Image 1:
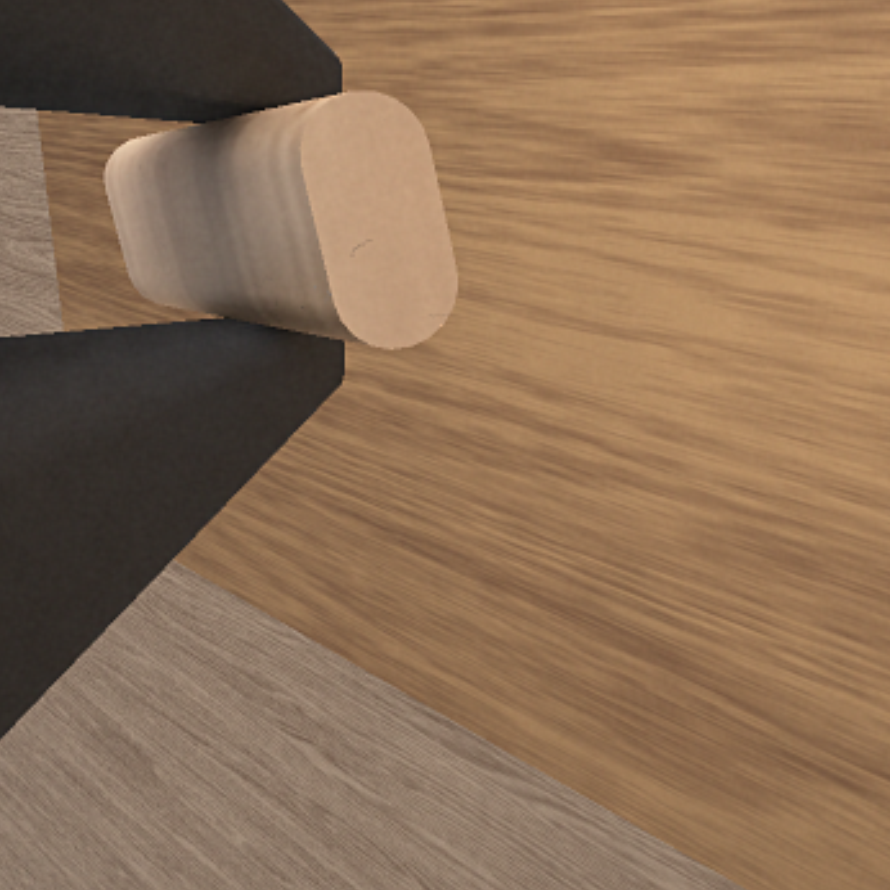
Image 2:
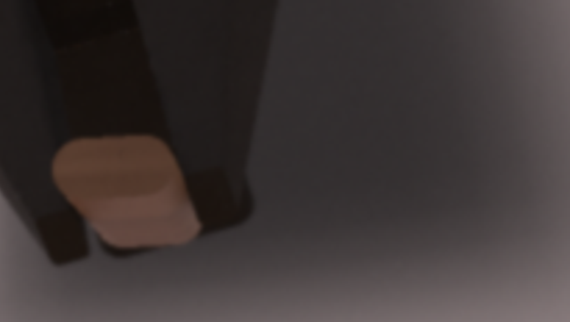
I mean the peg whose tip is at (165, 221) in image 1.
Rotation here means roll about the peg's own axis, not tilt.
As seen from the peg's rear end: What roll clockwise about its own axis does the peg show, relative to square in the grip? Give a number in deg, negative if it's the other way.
-12.8
